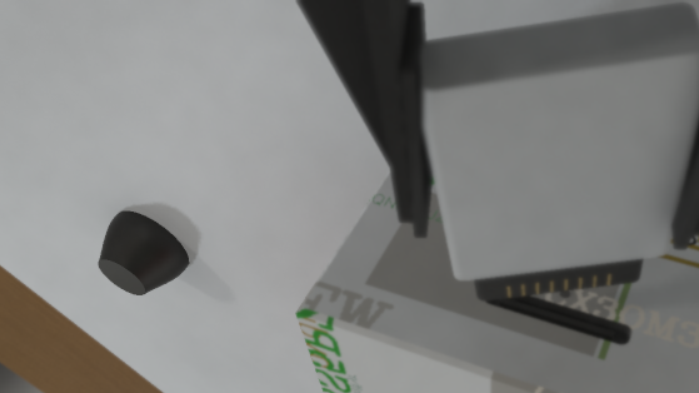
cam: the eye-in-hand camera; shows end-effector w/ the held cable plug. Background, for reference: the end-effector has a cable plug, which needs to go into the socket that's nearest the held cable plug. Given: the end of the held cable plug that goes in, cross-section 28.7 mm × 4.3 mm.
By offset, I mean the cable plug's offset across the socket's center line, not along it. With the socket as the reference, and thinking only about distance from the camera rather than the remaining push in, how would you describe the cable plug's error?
Closer to the camera than the target
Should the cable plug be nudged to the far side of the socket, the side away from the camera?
Yes
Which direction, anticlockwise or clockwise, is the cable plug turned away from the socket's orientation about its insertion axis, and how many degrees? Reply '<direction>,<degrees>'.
anticlockwise,26.3
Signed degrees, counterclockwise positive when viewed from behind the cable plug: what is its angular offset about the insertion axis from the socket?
+26.3
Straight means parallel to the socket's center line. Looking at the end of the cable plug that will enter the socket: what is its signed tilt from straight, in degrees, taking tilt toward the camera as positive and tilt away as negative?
-6.1°
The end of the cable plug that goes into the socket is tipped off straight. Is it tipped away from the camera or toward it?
away
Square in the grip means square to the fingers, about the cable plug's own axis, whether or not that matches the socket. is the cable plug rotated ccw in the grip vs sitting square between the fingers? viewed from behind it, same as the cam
yes
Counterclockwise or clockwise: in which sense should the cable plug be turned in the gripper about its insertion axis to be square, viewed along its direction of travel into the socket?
Clockwise
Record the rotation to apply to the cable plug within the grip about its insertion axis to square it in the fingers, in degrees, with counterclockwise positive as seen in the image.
-7.8°
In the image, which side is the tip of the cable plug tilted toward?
Right
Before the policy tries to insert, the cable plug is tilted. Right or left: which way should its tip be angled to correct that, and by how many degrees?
Left, 3.7 degrees
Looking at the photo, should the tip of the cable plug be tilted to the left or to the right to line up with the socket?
To the left.
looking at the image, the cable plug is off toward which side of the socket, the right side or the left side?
the left side
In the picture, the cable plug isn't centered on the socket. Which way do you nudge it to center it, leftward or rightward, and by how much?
Rightward, 0.7 mm
